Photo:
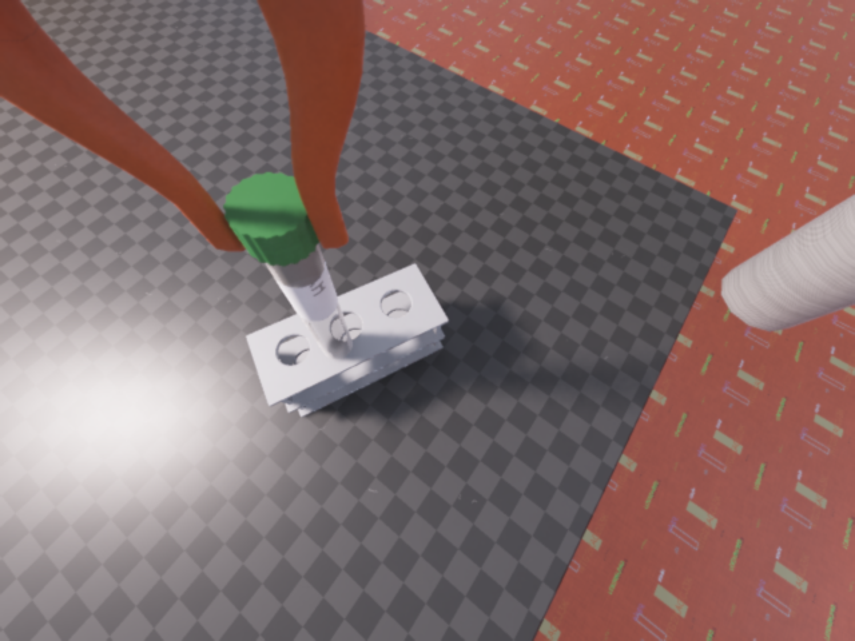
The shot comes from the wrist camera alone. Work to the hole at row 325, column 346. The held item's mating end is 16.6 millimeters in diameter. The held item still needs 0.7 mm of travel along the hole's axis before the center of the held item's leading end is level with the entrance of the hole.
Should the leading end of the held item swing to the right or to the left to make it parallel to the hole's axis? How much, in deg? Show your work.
Leading end at (337, 345)
50 mm back along its center line: (319, 307)
If it were straight, that would be at (309, 307)
The difference has a component of 9.1 px to the right
At about 2.42 px/mm, that's 9.1 / 2.42 = 3.8 mm
Its tail end leans asin(3.8 / 50) = 4° that way, so its leading end points to the left
Answer: Right, 4°
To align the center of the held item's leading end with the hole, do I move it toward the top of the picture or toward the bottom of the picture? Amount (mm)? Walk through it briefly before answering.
Leading end at (337, 345), hole at (346, 325)
Gap along the axis ≈ 0.7 mm
Pushed straight in, it lands at (338, 345)
Its miss has a component of 20.5 px toward the bottom of the picture
Scale that way ≈ 1.67 px/mm
Offset = 20.5 / 1.67 = 12.3 mm
Answer: Up, 12.3 mm
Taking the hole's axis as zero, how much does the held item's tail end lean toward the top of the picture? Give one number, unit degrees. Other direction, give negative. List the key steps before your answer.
Leading end at (337, 345)
50 mm back along its center line: (319, 307)
If it were straight, that would be at (309, 307)
The difference has a component of 0.4 px toward the top of the picture
At about 2.2 px/mm, that's 0.4 / 2.2 = 0.2 mm
Its tail end leans asin(0.2 / 50) = 0° that way
Answer: 0
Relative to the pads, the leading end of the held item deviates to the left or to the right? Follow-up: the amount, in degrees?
Left, 4°
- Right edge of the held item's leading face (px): (351, 345)
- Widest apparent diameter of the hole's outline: 33 px
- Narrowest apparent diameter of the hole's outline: 29 px
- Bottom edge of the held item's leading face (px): (336, 358)
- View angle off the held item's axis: 21°
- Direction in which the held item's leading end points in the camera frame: [-0.10, 0.39, 0.92]
